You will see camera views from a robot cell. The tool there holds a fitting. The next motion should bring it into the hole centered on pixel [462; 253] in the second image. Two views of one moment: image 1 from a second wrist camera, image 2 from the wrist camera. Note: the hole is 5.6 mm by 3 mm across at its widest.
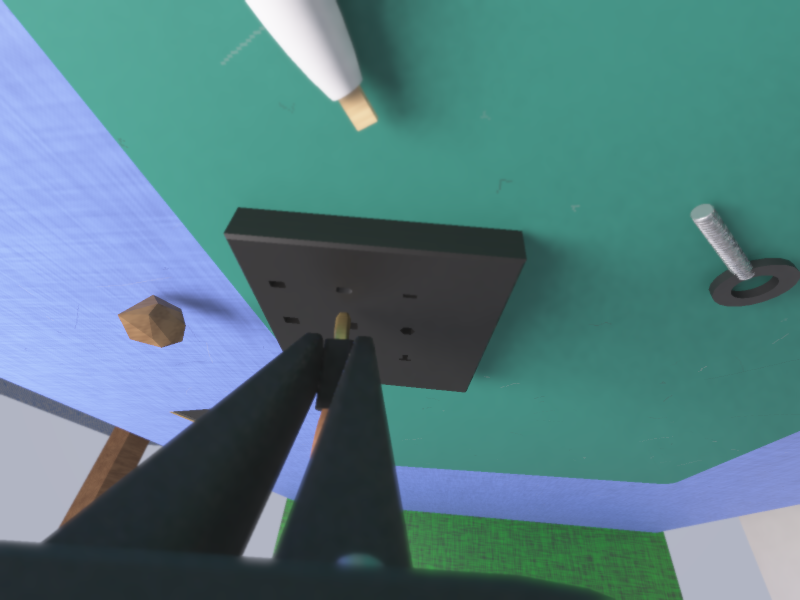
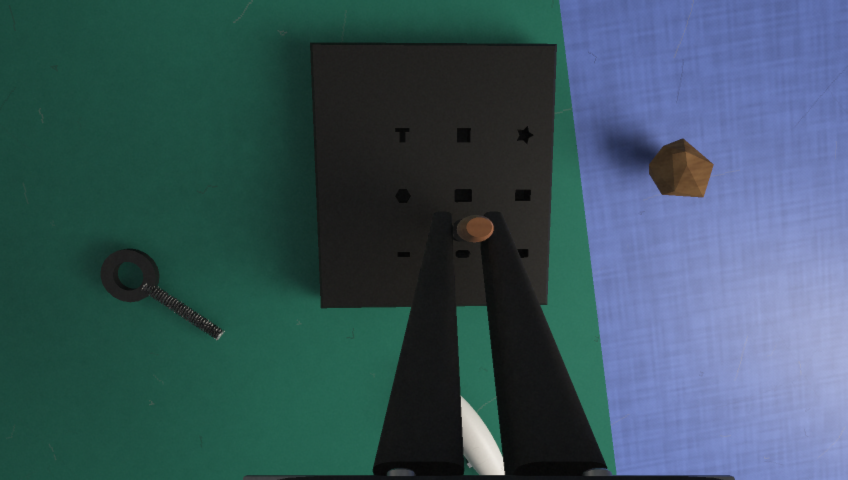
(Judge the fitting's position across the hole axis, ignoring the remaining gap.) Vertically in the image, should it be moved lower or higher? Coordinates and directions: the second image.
Lower
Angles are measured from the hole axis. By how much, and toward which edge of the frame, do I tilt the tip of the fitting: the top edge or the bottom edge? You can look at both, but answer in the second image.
9° toward the top edge
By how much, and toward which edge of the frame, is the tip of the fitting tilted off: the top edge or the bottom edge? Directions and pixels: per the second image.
9° toward the bottom edge
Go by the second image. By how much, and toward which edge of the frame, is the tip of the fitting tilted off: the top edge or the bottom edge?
9° toward the bottom edge
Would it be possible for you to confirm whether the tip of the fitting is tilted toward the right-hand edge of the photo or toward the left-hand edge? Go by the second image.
It is tilted toward the right-hand edge.
